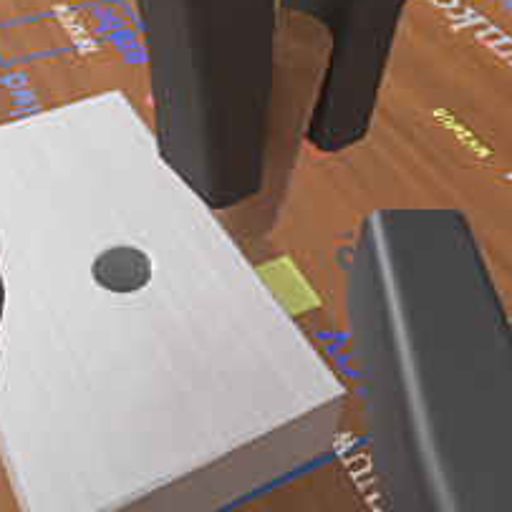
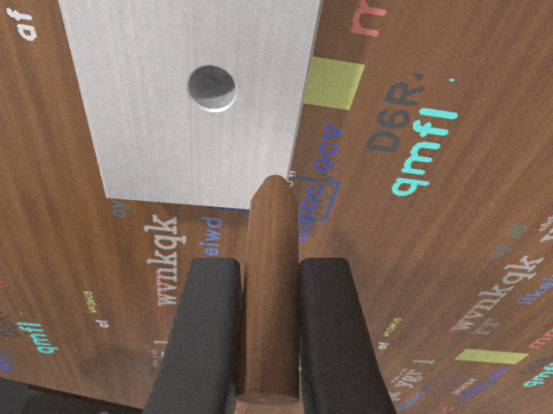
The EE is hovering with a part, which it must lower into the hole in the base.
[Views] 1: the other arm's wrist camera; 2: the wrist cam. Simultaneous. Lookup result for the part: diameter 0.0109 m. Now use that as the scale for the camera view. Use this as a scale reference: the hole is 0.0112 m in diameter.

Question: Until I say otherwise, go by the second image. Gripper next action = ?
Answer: Swing the part's back end 10° to the near side, pivoting on its tip. Shift the part 16.5 mm left and 13.5 mm to the near side. Then guide it straight in.
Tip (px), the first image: (241, 230)
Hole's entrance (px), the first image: (123, 267)
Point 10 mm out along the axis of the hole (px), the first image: (122, 231)
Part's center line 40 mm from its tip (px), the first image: (282, 72)
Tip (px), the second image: (275, 181)
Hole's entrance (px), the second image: (211, 89)
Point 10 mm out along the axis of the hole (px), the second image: (207, 112)
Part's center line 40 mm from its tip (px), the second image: (268, 358)
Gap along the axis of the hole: 15.4 mm
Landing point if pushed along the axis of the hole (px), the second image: (274, 142)
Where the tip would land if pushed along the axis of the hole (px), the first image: (236, 286)
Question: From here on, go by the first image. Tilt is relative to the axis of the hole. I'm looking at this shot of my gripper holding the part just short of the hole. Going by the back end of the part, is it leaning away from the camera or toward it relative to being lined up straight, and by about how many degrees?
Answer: Toward the camera, 9°
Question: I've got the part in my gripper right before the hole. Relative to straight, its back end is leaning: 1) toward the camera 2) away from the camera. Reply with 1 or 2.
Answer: 1
